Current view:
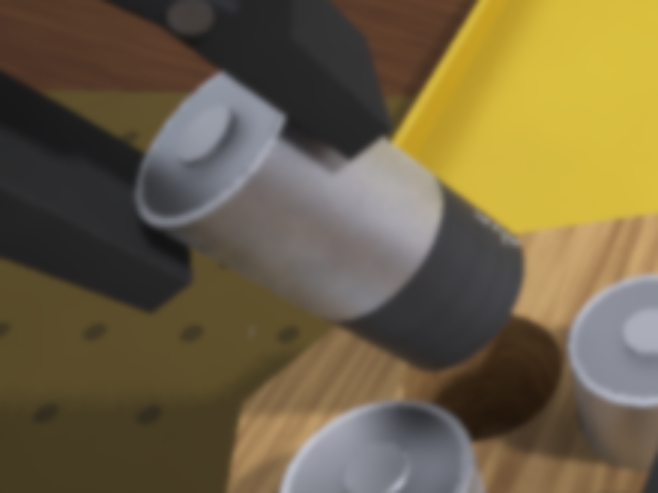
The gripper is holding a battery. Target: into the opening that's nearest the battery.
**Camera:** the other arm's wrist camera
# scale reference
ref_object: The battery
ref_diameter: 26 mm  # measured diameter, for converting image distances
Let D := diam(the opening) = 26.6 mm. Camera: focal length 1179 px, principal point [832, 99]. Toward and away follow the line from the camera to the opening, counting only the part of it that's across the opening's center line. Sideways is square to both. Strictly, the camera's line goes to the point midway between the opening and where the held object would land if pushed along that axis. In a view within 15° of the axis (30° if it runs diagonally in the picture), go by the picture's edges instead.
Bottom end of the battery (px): [460, 296]
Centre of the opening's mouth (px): [483, 374]
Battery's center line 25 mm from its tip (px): [349, 225]
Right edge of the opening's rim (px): [560, 349]
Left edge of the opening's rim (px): [402, 400]
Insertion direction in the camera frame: [-0.02, 0.76, 0.64]
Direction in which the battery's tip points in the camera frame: [0.42, 0.54, 0.73]
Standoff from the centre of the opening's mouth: 17.1 mm
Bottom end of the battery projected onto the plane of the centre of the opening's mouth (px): [478, 361]
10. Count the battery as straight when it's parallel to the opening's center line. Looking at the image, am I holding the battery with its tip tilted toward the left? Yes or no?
No
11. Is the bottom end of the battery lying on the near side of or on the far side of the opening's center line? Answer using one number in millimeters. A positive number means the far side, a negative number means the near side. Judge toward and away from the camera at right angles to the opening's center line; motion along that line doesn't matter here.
3.0
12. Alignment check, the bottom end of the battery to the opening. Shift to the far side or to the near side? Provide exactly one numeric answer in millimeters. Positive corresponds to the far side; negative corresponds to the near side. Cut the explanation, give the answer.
-3.0
